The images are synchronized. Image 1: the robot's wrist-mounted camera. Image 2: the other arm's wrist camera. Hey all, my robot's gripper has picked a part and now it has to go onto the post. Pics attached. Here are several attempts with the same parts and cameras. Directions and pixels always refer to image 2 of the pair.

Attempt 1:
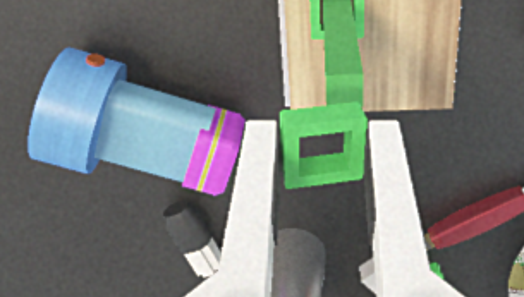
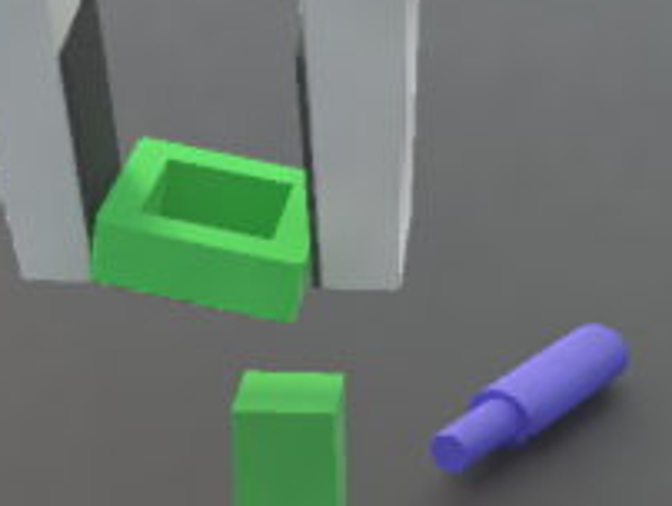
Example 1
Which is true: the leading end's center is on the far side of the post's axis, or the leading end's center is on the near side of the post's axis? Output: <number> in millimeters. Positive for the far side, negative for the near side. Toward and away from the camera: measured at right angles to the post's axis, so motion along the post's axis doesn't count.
-2.7

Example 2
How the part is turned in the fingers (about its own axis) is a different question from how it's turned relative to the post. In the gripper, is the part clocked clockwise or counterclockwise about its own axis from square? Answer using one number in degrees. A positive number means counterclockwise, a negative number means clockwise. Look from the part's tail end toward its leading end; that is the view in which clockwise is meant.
-1

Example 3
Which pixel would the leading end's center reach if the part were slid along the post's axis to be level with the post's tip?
(214, 405)

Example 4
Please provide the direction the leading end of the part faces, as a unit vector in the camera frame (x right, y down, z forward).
[-0.12, 0.86, 0.50]

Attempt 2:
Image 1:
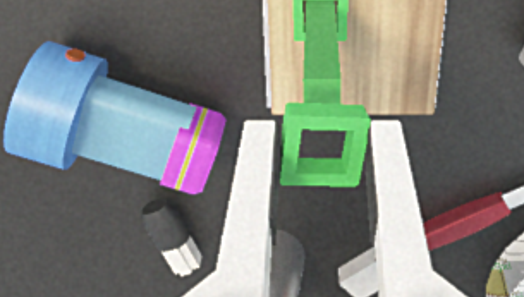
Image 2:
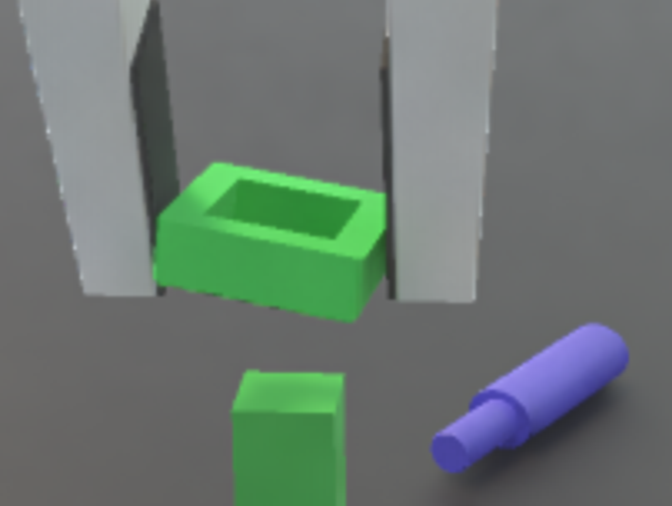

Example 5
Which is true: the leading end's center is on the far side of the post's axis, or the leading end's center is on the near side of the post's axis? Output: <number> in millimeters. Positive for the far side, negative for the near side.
-3.3

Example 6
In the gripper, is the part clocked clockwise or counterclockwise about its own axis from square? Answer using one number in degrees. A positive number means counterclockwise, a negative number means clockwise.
-7

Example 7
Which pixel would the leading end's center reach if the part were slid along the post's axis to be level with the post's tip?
(279, 406)

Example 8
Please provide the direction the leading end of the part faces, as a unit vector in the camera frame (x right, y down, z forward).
[-0.09, 0.92, 0.38]
